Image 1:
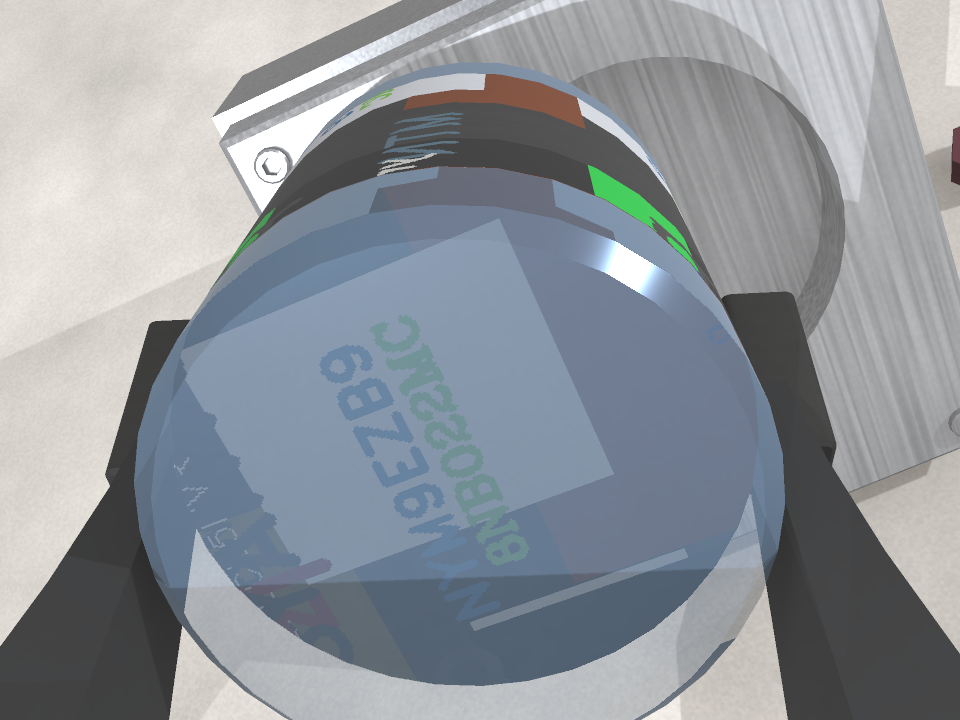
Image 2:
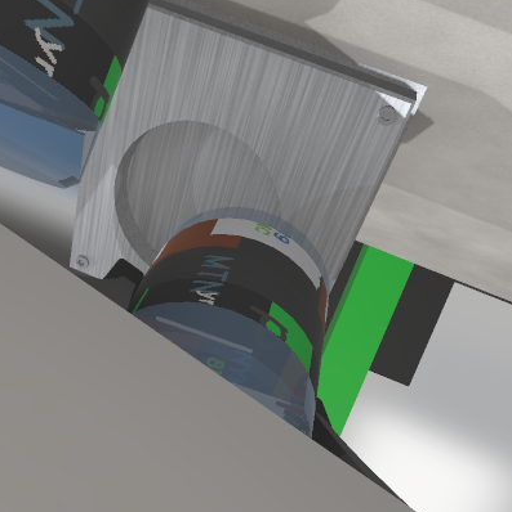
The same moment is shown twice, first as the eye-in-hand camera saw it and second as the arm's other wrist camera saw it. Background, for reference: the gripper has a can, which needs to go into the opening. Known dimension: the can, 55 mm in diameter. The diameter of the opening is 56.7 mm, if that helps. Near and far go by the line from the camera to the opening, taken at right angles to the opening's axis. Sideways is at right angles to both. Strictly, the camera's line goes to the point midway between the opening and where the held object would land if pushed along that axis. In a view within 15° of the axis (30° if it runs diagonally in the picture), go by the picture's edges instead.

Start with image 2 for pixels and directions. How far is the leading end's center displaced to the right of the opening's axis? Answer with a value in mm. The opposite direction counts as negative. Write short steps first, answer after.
Leading end at (242, 284), opening at (194, 211)
Gap along the axis ≈ 9.7 mm
Pushed straight in, it lands at (250, 271)
Its miss has a component of 56.0 px to the right
Scale that way ≈ 2.95 px/mm
Offset = 56.0 / 2.95 = 19.0 mm
Final answer: 19.0
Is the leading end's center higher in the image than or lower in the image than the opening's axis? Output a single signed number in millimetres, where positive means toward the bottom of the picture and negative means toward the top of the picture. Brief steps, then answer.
Leading end at (242, 284), opening at (194, 211)
Gap along the axis ≈ 9.7 mm
Pushed straight in, it lands at (250, 271)
Its miss has a component of 52.3 px toward the bottom of the picture
Scale that way ≈ 2.8 px/mm
Offset = 52.3 / 2.8 = 18.7 mm
Final answer: 18.7
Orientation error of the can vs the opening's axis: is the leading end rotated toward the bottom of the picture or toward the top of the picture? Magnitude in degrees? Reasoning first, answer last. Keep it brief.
Leading end at (242, 284)
30 mm back along its center line: (222, 340)
If it were straight, that would be at (214, 335)
The difference has a component of 4.3 px toward the bottom of the picture
At about 2.97 px/mm, that's 4.3 / 2.97 = 1.4 mm
Its tail end leans asin(1.4 / 30) = 3° that way, so its leading end points toward the top of the picture
Final answer: 3° up
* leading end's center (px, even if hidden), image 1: (477, 265)
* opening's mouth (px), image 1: (654, 254)
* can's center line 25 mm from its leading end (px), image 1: (471, 337)
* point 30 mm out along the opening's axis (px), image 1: (704, 332)
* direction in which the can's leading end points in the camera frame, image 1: [0.02, -0.41, 0.91]
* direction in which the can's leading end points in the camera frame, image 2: [0.22, -0.58, 0.78]
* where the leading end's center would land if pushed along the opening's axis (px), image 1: (472, 243)
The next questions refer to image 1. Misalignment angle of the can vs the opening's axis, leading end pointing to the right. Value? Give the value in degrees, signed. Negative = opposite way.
5
